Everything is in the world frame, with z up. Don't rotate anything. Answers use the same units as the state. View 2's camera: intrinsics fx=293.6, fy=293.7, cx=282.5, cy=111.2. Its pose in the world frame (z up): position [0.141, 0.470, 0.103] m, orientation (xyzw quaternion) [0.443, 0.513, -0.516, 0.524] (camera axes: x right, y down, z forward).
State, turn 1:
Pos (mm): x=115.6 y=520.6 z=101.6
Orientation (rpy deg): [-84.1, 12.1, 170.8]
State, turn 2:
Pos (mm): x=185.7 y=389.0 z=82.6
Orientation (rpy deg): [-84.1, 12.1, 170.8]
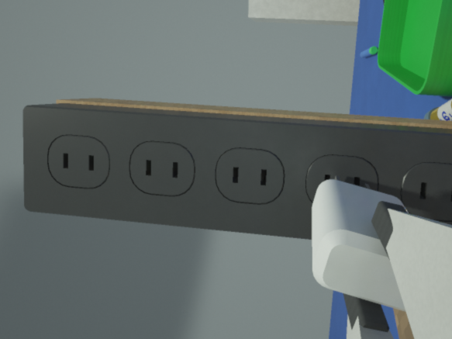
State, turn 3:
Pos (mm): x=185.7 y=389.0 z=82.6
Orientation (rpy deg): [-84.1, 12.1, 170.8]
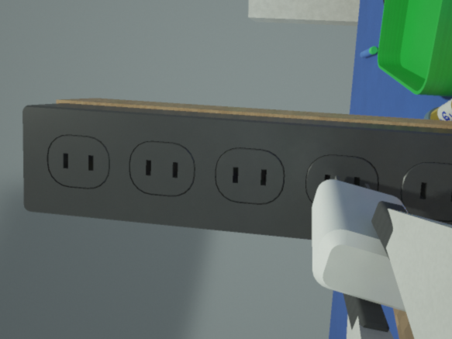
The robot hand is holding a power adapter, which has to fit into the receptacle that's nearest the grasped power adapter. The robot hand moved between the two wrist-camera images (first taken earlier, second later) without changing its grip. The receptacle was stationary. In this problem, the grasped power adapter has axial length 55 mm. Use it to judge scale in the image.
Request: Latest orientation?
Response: [-84.1, 12.1, 170.8]

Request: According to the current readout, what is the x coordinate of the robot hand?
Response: 185.7

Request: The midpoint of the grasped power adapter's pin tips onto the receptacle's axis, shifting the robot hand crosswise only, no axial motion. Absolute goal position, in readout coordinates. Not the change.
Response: x=185.6 y=389.0 z=85.8

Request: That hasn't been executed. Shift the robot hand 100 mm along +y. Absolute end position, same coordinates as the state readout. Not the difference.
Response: x=185.7 y=489.0 z=82.6

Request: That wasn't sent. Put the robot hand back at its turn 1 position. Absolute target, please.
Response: x=115.6 y=520.6 z=101.6
